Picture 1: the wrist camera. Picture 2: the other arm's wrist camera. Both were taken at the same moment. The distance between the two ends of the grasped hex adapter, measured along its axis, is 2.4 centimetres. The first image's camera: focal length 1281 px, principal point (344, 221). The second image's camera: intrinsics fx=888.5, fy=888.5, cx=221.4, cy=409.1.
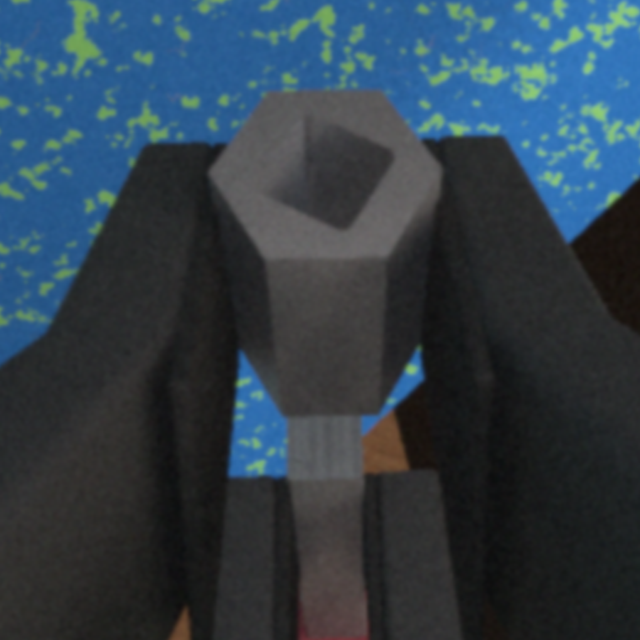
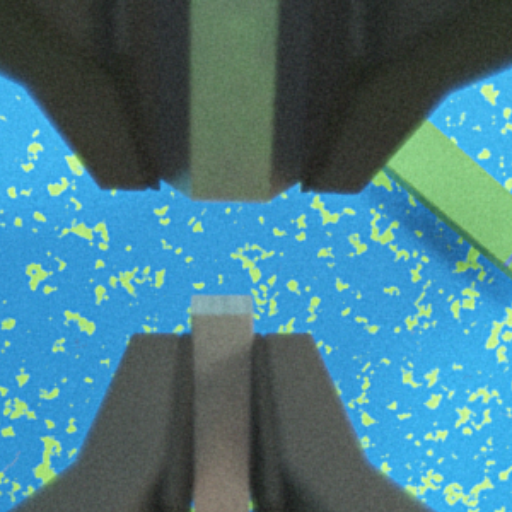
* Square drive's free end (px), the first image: (324, 445)
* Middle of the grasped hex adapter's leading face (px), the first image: (329, 342)
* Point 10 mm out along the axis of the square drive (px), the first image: (320, 380)
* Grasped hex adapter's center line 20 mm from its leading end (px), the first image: (326, 203)
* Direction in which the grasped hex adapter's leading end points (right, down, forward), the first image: [0.00, 0.53, 0.85]
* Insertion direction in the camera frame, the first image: [0.02, 0.64, 0.77]
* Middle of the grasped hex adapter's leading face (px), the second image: (230, 181)
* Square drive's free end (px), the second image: (221, 304)
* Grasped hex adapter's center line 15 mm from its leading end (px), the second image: (233, 19)
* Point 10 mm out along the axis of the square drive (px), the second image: (221, 207)
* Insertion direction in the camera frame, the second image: [0.00, 0.91, 0.42]
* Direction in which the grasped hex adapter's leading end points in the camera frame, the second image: [-0.02, 0.84, 0.54]
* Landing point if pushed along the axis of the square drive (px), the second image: (229, 297)
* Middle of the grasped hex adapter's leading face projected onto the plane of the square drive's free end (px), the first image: (334, 422)
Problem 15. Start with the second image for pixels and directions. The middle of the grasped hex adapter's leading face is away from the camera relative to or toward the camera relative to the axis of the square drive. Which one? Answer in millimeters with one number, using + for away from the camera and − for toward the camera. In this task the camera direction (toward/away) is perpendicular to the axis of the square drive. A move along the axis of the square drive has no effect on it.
2
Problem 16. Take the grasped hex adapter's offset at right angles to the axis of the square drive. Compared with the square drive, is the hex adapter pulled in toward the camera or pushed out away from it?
Pushed out
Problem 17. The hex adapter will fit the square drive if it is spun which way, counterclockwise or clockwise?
counterclockwise
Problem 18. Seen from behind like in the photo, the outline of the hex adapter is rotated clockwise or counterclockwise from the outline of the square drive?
clockwise
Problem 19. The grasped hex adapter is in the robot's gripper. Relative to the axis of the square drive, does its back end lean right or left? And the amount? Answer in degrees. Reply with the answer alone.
Right, 1°
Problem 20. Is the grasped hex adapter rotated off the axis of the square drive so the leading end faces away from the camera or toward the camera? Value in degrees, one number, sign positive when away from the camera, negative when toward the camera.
8
